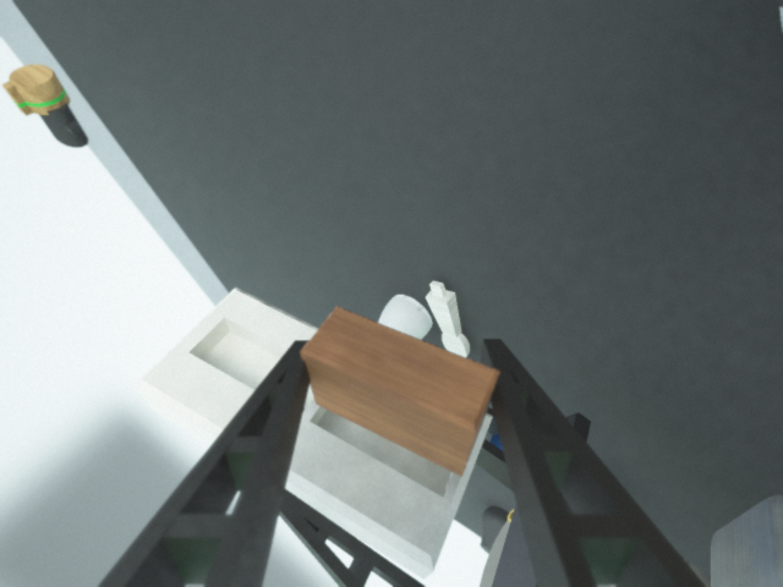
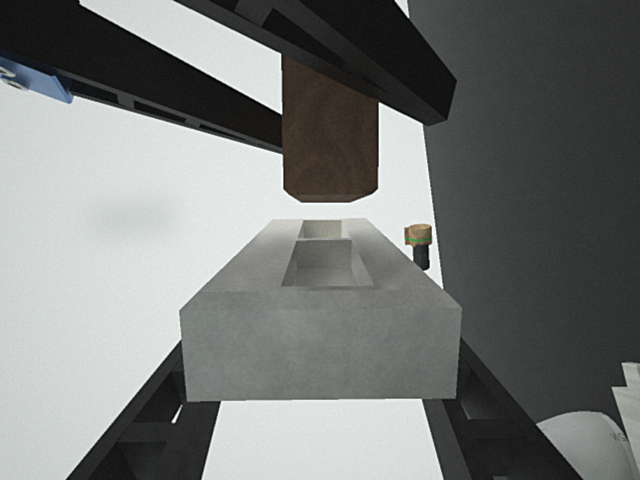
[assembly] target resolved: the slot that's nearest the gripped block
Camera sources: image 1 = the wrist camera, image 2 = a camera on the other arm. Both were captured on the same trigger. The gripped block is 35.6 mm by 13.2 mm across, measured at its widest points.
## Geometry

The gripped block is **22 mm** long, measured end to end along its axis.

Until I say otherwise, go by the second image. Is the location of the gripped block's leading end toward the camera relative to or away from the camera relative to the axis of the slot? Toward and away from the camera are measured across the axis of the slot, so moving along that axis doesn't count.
Toward
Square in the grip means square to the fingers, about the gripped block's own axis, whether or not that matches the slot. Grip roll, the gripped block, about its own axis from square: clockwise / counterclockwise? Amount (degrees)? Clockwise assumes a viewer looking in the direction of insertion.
27° clockwise
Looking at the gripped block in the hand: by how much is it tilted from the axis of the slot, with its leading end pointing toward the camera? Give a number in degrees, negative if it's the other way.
7
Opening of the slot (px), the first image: [387, 432]
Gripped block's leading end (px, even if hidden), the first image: [398, 414]
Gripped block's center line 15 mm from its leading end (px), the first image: [397, 379]
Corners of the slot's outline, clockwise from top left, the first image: [339, 377], [465, 444], [443, 497], [309, 421]
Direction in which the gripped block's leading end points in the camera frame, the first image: [0.01, 0.68, 0.73]
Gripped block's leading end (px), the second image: [327, 199]
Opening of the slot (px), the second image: [325, 257]
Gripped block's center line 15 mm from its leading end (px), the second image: [327, 119]
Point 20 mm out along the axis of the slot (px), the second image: [324, 154]
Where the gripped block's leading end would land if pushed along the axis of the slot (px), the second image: [328, 258]
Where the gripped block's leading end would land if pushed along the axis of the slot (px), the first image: [393, 433]
